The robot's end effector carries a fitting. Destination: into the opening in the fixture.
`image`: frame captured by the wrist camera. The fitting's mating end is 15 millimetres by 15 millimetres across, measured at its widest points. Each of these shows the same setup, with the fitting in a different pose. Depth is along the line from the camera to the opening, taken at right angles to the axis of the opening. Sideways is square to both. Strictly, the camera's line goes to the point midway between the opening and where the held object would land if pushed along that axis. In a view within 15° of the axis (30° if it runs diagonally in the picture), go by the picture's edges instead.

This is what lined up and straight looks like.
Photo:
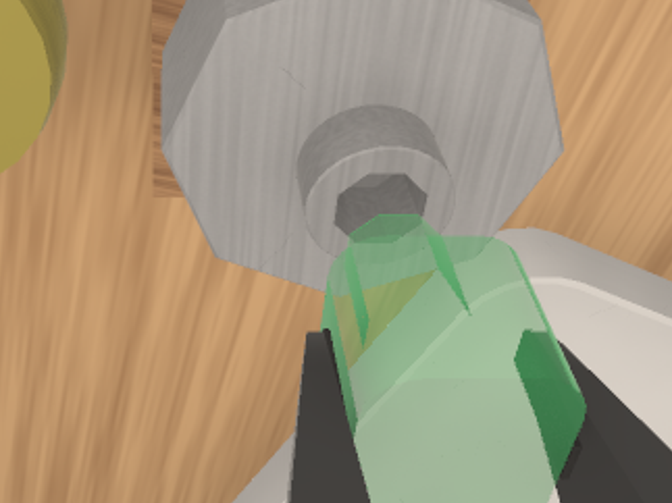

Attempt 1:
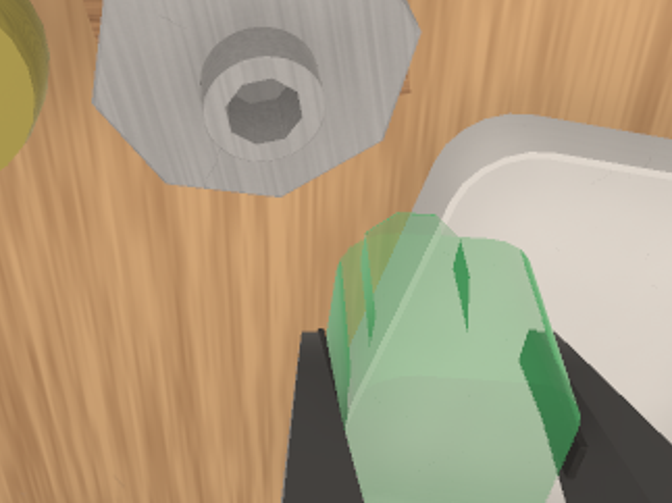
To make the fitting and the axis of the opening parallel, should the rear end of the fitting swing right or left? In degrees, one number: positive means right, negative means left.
5
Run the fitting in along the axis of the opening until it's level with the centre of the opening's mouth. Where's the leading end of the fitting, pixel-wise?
[358, 91]
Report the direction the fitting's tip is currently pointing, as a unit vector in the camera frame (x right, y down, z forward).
[0.09, -0.62, 0.78]

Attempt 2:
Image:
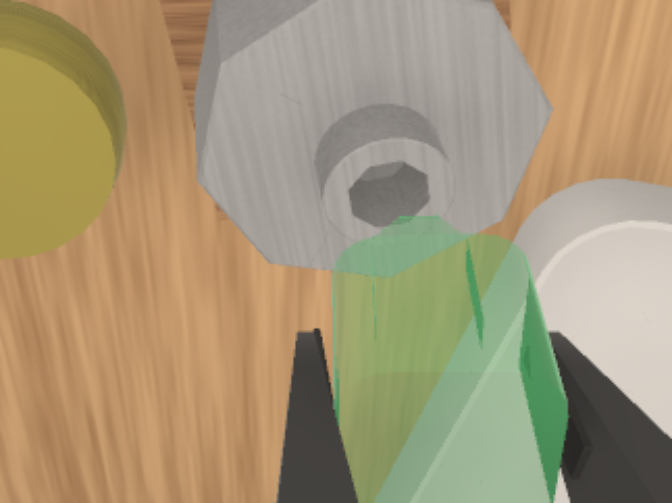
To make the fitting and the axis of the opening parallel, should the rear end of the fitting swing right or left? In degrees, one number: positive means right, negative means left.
7
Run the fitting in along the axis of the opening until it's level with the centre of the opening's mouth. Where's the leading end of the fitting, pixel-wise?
[384, 151]
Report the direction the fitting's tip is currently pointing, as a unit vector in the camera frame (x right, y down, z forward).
[0.13, -0.60, 0.79]

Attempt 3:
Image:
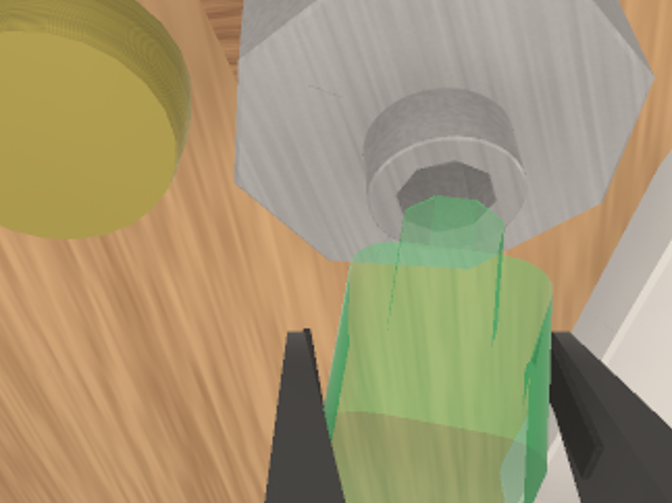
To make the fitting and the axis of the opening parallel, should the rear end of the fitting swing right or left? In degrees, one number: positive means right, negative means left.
12
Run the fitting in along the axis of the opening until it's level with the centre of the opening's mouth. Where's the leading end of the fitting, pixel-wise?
[445, 185]
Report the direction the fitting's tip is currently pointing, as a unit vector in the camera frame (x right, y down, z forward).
[0.27, -0.77, 0.58]

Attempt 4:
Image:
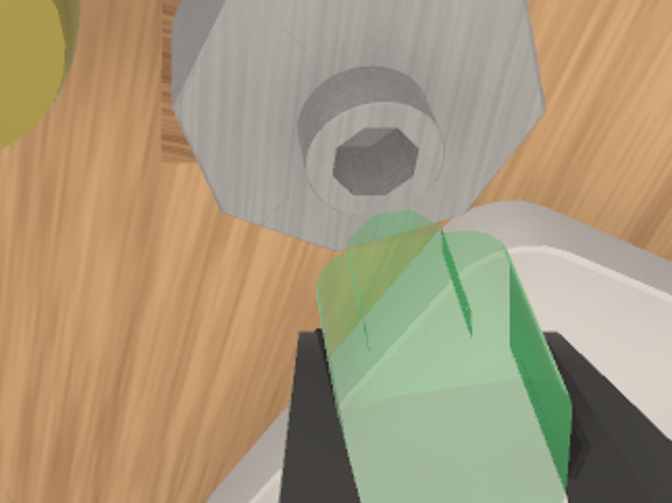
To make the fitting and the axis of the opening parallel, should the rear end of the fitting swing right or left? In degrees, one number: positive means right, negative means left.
1
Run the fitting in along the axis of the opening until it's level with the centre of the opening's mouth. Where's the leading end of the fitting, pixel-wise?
[366, 155]
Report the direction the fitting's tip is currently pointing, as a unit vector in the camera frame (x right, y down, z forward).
[0.00, -0.64, 0.77]

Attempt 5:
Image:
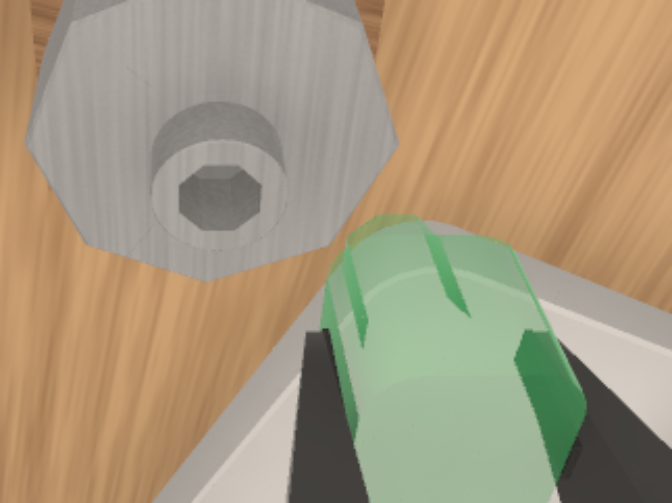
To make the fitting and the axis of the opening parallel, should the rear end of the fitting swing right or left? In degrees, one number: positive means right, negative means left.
-1
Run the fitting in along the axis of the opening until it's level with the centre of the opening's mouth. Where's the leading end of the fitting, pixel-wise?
[367, 173]
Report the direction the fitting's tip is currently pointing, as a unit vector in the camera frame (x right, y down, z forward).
[-0.01, -0.61, 0.80]

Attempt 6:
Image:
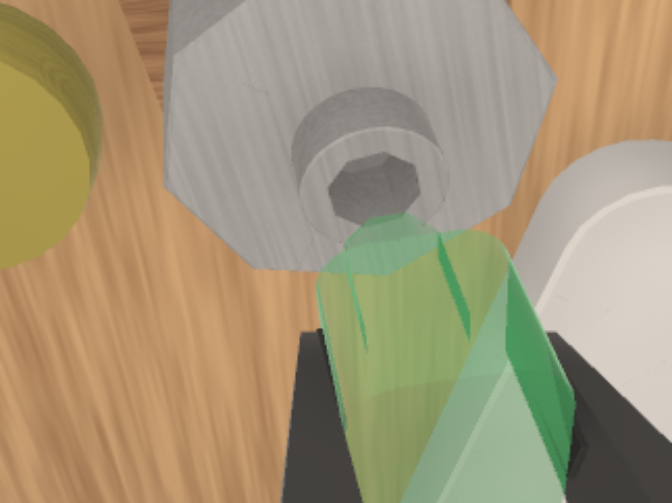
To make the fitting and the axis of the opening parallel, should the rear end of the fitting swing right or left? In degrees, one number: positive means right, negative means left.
-1
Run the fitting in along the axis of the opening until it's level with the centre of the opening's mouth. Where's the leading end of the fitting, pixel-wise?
[375, 199]
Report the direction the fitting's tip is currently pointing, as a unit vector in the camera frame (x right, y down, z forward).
[-0.01, -0.61, 0.79]

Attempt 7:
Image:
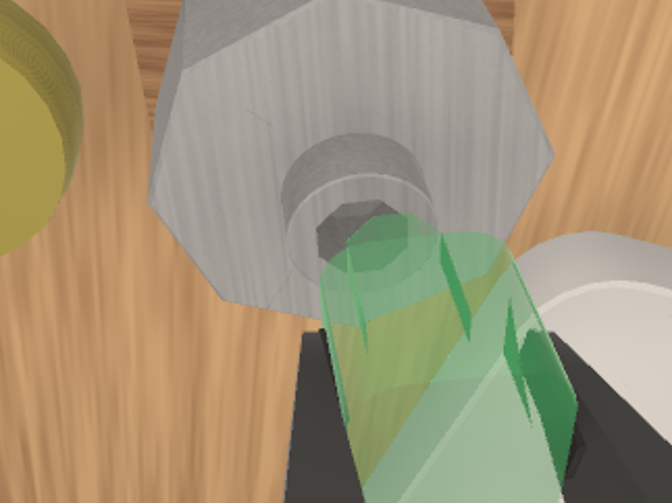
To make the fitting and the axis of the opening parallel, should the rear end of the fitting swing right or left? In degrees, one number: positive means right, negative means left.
-1
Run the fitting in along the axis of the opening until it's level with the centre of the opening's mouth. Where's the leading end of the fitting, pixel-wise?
[386, 224]
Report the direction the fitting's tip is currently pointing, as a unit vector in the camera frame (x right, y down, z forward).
[0.00, -0.62, 0.79]
